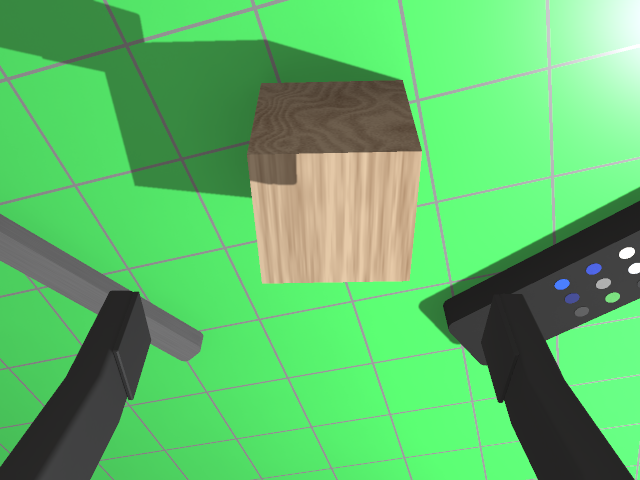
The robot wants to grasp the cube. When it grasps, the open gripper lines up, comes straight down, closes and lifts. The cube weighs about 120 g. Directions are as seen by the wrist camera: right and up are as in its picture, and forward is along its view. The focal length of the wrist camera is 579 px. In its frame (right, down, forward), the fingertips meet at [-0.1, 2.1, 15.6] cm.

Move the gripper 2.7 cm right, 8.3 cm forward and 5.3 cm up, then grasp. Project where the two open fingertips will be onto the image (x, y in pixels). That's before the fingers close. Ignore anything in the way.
[272, 161] and [495, 163]

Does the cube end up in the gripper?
No

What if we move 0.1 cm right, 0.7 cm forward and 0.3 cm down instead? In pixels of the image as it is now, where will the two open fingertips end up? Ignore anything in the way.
[157, 323] and [483, 326]
